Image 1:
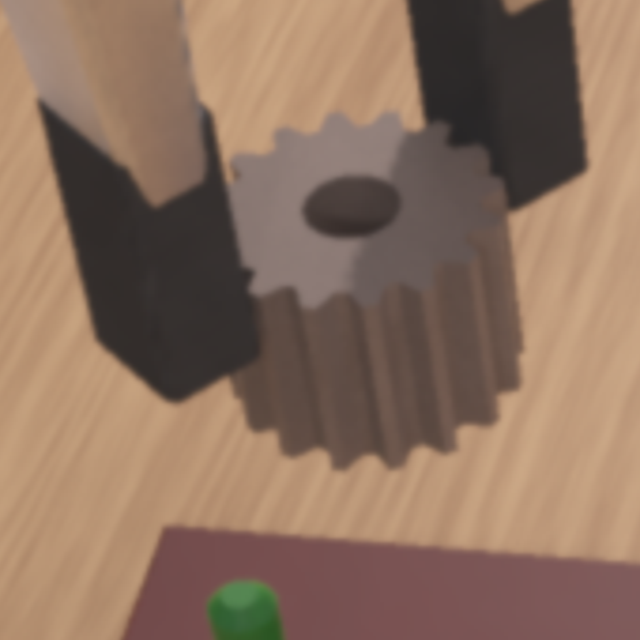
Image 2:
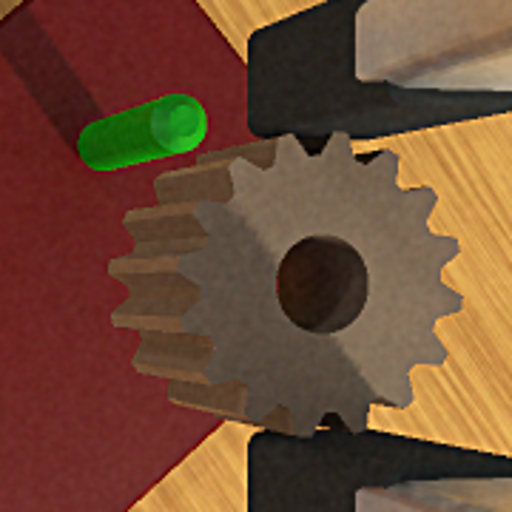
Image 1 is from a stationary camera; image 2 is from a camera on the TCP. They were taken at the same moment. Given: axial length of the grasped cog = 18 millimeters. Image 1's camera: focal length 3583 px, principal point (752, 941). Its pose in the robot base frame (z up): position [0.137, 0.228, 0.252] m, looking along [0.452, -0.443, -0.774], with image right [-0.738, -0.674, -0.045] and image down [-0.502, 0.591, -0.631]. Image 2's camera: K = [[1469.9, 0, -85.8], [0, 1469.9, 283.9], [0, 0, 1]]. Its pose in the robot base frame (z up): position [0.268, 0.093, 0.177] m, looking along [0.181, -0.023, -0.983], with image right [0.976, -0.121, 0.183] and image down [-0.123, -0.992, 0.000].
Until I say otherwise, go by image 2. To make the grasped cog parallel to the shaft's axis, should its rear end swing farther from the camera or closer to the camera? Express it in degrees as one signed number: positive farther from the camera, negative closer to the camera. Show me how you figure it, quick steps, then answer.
If it were straight, the grasped cog would be seen about 23° from end-on
It's seen about 23° from end-on
Its rear end leans 23 - 23 = 0°
Final answer: 0

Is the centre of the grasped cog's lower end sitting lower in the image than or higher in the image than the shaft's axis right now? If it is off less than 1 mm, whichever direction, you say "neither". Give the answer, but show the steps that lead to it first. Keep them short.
Leading end at (236, 284), shaft at (183, 121)
Gap along the axis ≈ 16.0 mm
Pushed straight on, it lands at (175, 284)
Its miss has a component of 159.7 px down in the image
Scale that way ≈ 9.64 px/mm
Offset = 159.7 / 9.64 = 16.6 mm
Final answer: lower

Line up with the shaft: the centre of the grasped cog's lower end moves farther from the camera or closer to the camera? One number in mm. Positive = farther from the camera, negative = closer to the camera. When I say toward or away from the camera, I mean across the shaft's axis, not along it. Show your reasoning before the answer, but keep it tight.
Image 2: leading end at (236, 284), shaft at (183, 121)
Image 1: leading end at (378, 370), shaft at (239, 594)
Let g be the gap along the axis, d the offset away from image 2's camera, and s the offset downward in image 2
s ≈ 16.6 mm
In image 2 it looks 0.5 mm out along the axis: 0.37 g + 0.92 d - 0.13 s = 0.5
In image 1 it looks 16.1 mm out along the axis: 0.72 g + 0.57 d + 0.4 s = 16.1
Solving: g = 15.9 mm, d = -3.5 mm
Final answer: 3.5
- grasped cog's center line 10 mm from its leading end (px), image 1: (363, 279)
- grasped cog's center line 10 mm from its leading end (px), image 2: (282, 284)
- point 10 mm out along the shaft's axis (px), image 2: (221, 110)
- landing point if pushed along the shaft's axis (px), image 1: (401, 506)
